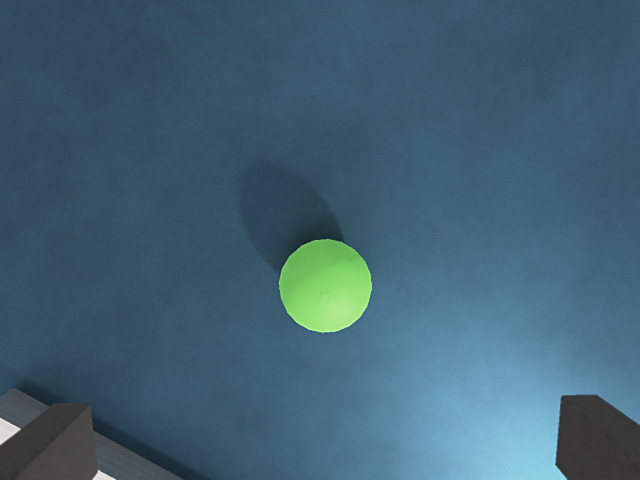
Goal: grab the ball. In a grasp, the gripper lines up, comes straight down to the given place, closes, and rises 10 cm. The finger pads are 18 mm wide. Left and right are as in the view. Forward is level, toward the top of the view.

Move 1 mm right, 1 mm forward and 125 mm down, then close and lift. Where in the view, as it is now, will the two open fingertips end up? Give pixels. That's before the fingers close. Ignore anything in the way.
(225, 288) and (424, 284)

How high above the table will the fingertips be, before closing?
32 mm

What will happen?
It's held firmly, and lifts cleanly.
